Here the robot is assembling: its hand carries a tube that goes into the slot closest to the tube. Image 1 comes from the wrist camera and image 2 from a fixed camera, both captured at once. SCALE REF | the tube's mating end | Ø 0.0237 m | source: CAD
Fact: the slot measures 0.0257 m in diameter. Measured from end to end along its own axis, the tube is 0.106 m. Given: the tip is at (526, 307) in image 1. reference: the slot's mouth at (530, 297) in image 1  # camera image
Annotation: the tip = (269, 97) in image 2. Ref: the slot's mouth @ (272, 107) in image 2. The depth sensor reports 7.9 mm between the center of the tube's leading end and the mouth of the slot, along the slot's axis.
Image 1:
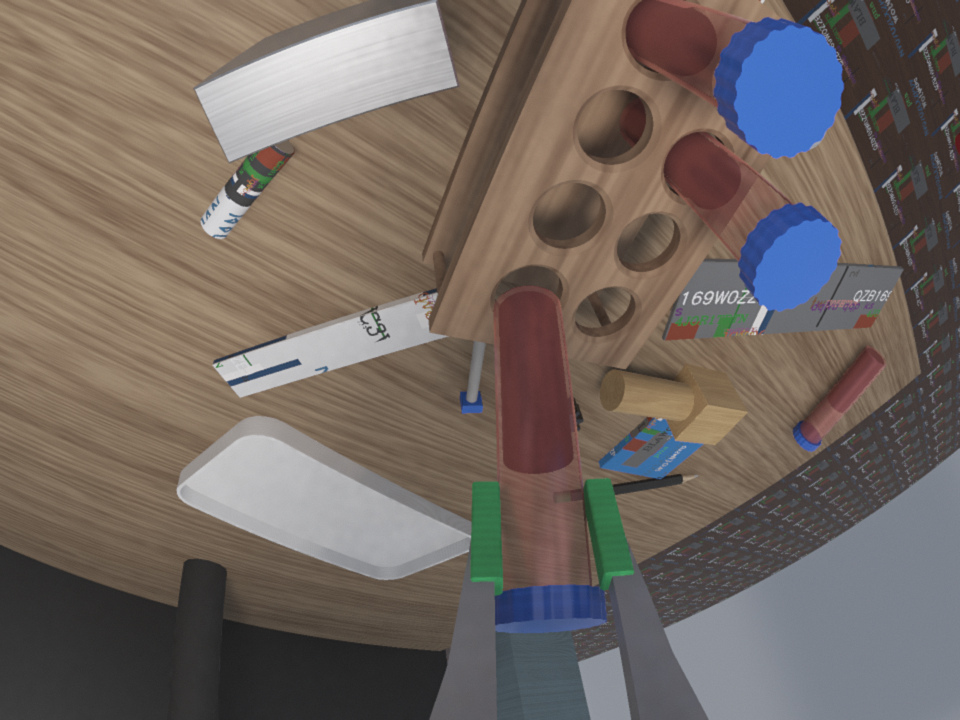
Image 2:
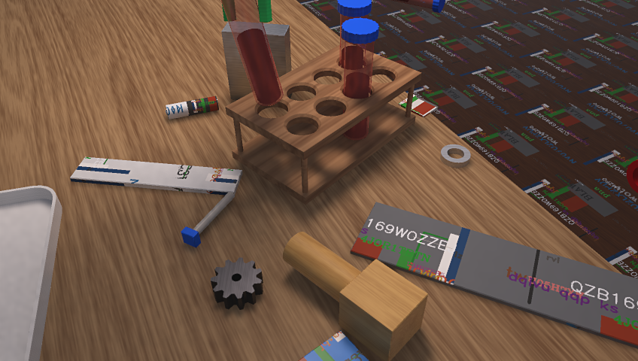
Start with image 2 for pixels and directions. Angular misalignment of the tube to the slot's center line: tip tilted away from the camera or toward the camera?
away
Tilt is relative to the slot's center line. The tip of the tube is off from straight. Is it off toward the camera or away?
away
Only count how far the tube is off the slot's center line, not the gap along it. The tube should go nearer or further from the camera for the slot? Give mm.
Nearer, 3 mm.
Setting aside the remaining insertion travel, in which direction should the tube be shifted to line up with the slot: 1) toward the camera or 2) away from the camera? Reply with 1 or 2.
1
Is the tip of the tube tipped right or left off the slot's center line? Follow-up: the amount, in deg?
right, 11 degrees
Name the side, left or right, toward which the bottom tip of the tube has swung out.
right
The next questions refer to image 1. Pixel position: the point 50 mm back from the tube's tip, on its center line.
(536, 433)
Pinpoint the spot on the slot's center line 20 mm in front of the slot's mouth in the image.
(542, 334)
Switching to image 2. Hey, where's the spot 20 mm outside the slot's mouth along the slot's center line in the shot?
(270, 87)
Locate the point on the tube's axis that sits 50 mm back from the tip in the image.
(253, 45)
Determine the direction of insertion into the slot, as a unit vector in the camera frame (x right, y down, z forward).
[0.01, 0.75, 0.67]
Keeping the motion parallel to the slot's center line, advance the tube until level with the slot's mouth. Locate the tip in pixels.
(270, 105)
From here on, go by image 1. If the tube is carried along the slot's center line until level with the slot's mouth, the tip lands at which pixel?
(522, 293)
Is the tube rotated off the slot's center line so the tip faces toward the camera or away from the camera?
toward
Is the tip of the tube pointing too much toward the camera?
Yes
